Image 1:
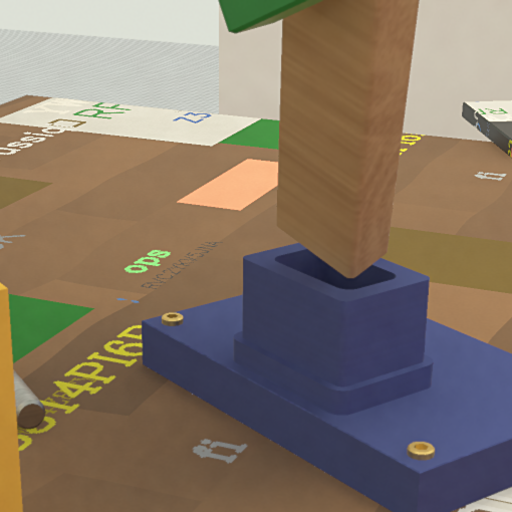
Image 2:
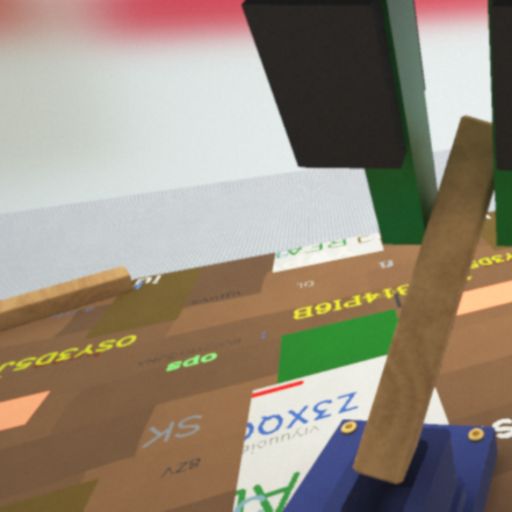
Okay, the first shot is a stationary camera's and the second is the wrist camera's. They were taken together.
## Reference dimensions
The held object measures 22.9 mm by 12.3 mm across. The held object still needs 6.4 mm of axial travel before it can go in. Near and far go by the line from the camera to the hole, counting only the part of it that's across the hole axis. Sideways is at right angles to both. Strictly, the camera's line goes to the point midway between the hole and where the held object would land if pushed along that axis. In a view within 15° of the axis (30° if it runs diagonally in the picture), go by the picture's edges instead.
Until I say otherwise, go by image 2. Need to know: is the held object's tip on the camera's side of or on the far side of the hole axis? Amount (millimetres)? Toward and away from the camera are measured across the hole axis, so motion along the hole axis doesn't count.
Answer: camera's side, 0.8 mm
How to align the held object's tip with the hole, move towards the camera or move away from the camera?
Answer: away
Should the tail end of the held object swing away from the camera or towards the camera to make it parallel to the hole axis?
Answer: towards
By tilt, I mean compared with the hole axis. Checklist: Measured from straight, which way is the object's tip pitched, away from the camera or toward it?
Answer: The tip is pitched 12° toward the camera.
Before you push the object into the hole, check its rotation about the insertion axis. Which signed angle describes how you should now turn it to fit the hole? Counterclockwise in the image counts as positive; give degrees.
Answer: -7°
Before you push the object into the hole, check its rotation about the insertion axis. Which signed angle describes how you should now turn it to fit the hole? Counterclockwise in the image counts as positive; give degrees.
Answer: -7°
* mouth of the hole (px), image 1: (334, 267)
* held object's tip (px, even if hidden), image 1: (331, 239)
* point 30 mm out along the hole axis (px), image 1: (339, 130)
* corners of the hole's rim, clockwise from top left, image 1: (268, 258), (322, 245), (402, 276), (346, 291)
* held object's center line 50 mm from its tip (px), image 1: (345, 54)
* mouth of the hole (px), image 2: (387, 475)
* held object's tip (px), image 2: (386, 457)
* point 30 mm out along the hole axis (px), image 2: (369, 378)
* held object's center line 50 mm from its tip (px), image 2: (444, 268)
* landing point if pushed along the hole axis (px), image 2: (390, 477)
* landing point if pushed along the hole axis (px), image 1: (330, 267)
